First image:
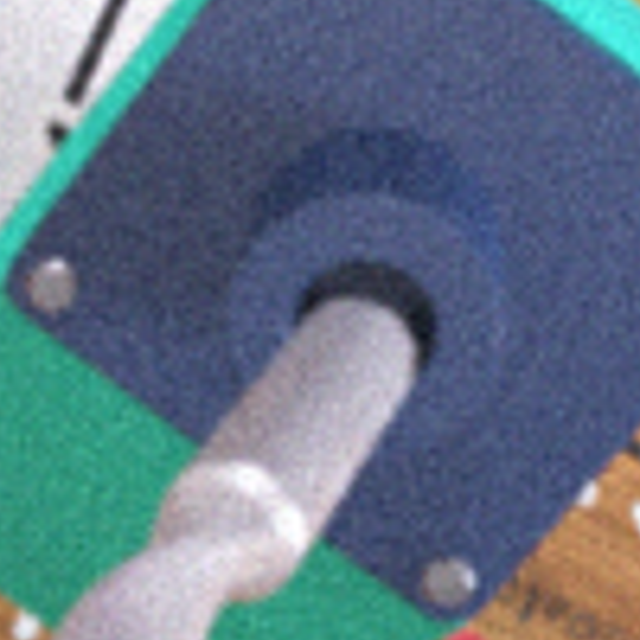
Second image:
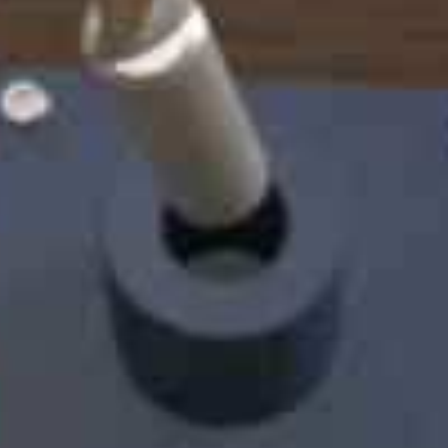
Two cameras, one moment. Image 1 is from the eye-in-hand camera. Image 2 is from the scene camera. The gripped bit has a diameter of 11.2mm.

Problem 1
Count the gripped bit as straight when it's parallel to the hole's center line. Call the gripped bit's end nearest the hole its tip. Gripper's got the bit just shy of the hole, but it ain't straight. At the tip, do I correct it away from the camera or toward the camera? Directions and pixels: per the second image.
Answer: Toward
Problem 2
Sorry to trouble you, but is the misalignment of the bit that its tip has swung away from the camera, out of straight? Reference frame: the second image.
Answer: Yes
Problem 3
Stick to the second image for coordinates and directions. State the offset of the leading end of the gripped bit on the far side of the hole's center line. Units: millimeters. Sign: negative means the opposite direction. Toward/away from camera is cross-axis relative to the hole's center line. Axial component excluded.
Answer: 0.8
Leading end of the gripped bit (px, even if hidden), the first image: [356, 353]
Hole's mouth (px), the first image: [362, 331]
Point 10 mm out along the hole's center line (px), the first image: [357, 362]
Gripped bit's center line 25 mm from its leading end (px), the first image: [293, 442]
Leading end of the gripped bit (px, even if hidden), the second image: [216, 178]
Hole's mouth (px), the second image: [223, 222]
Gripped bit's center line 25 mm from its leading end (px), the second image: [179, 103]
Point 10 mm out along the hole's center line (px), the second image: [222, 186]
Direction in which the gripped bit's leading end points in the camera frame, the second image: [0.04, 0.13, 0.99]
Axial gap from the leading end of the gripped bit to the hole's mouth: 10.3 mm
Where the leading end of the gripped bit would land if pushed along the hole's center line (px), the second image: [218, 215]
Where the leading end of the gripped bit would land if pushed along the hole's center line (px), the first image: [361, 321]
